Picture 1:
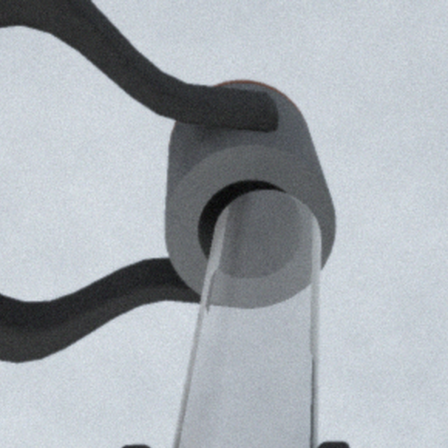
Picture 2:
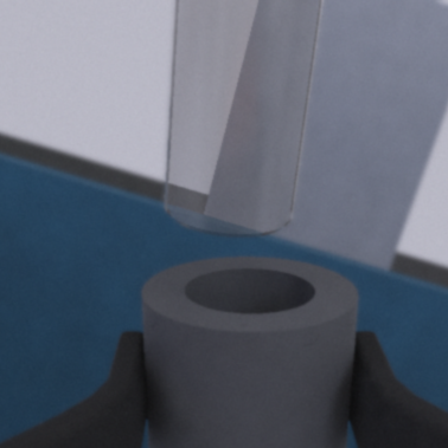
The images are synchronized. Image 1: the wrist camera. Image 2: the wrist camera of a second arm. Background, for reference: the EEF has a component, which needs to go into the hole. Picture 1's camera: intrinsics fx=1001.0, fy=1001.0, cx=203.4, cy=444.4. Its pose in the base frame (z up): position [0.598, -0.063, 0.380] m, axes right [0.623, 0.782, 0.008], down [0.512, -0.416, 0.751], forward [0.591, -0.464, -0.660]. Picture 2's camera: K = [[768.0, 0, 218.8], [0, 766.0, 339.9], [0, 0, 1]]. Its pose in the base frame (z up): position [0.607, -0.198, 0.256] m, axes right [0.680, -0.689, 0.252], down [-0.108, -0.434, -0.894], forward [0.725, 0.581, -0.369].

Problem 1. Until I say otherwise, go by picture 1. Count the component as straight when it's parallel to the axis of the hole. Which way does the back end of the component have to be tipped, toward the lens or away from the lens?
Toward the lens
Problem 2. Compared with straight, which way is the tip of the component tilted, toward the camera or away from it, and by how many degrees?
Toward the camera, 3.2°
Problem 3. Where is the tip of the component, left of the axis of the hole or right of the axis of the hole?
Right
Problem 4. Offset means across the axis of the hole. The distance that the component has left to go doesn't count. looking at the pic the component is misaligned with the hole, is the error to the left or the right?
to the right
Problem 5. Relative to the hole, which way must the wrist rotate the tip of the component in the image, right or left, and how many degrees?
Left, 6.9 degrees
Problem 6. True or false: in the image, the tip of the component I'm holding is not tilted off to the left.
True
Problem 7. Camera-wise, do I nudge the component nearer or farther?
farther
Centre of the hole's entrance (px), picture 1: (250, 230)
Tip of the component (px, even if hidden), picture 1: (267, 237)
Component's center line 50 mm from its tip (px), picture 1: (250, 396)
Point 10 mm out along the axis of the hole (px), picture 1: (252, 251)
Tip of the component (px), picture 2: (227, 215)
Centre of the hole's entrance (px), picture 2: (249, 289)
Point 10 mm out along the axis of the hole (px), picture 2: (250, 226)
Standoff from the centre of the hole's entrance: 0.0112 m
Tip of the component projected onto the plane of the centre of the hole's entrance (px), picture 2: (227, 284)
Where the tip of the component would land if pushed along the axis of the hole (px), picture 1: (263, 215)
